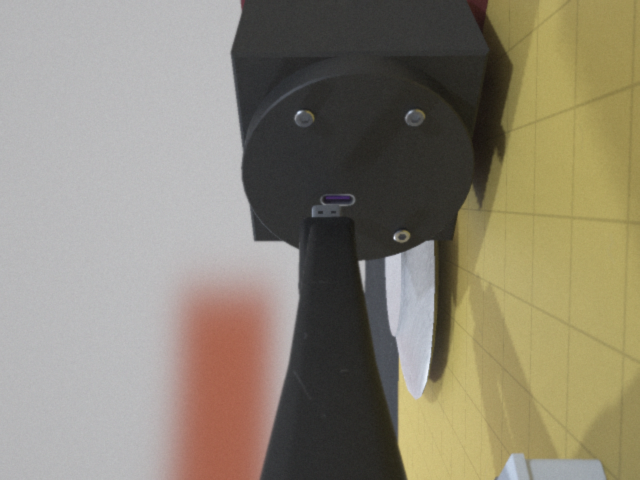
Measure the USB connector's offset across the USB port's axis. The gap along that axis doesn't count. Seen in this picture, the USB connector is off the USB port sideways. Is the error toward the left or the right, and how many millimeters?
Toward the left, 3.1 mm

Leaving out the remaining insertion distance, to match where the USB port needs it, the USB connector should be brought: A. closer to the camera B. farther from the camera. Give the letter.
A
